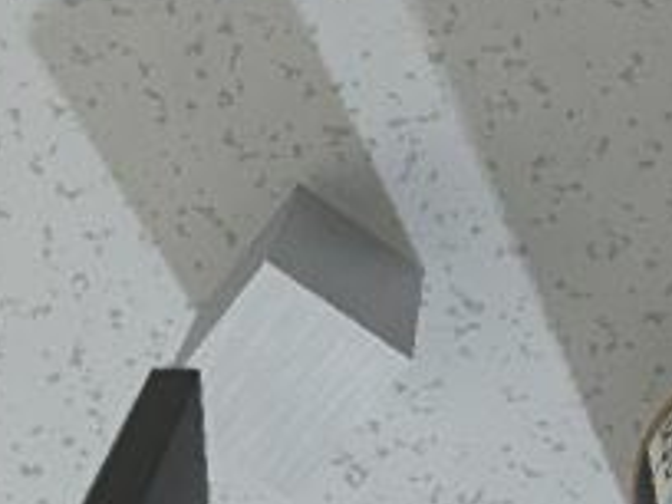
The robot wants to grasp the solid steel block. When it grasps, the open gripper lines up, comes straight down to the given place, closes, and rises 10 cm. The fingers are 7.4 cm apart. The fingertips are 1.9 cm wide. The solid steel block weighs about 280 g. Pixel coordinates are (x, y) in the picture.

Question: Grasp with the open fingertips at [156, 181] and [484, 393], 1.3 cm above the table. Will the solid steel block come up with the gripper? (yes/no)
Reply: yes
